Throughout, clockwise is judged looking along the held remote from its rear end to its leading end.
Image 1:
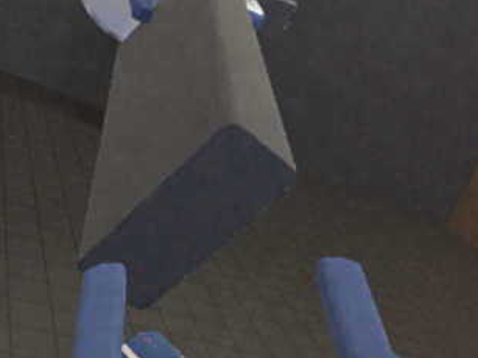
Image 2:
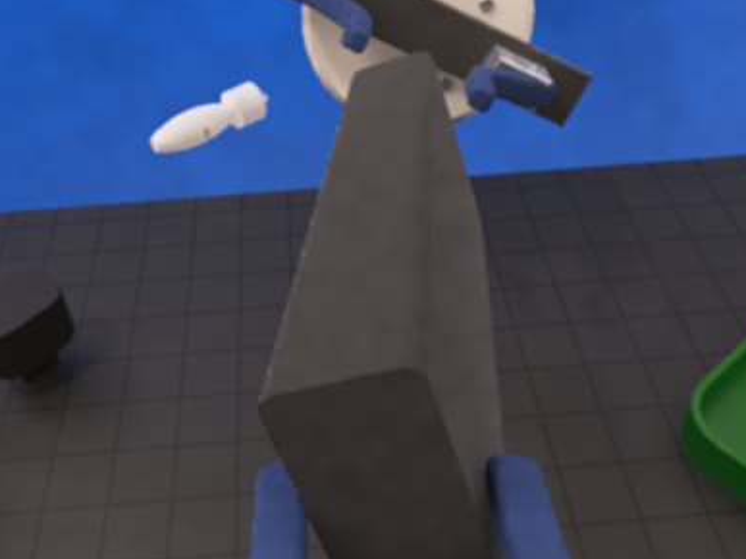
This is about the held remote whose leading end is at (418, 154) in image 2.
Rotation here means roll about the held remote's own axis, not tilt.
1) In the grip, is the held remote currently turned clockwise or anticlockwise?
Anticlockwise
